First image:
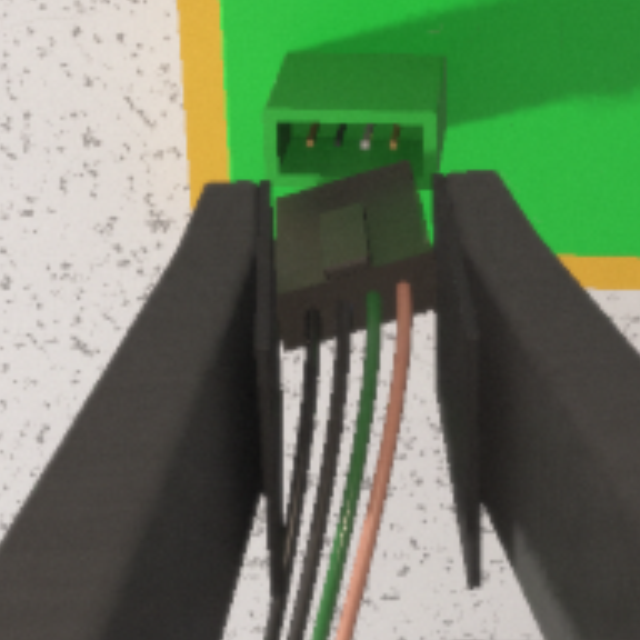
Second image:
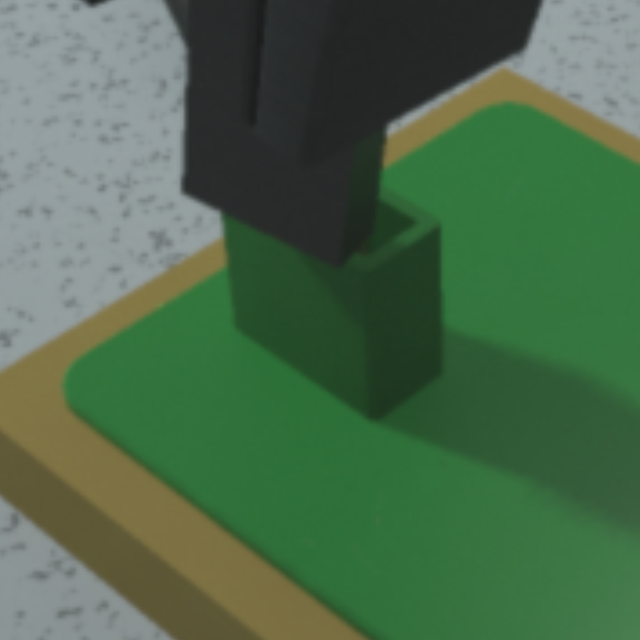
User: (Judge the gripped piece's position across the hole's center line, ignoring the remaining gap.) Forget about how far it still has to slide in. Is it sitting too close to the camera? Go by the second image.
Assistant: Yes
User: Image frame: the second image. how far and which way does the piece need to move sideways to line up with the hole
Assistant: 4.2 mm right
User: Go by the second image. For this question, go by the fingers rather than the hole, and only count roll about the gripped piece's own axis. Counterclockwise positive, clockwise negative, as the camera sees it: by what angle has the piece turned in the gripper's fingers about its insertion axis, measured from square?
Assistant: 15°
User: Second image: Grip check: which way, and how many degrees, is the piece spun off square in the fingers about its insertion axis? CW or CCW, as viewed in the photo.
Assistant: CCW 15°
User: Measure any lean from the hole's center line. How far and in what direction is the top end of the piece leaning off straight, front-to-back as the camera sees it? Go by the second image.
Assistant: 4° toward the camera
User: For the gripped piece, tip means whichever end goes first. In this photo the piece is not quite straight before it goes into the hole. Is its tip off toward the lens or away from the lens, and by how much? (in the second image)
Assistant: Away from the lens, 4°
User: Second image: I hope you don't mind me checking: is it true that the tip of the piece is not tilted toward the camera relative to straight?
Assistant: Yes
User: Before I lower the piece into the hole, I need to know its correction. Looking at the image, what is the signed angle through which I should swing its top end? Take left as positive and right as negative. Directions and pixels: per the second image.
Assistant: 8°
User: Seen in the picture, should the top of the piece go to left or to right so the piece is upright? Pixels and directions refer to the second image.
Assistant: left
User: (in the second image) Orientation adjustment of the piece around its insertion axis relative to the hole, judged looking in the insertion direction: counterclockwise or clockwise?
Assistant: clockwise
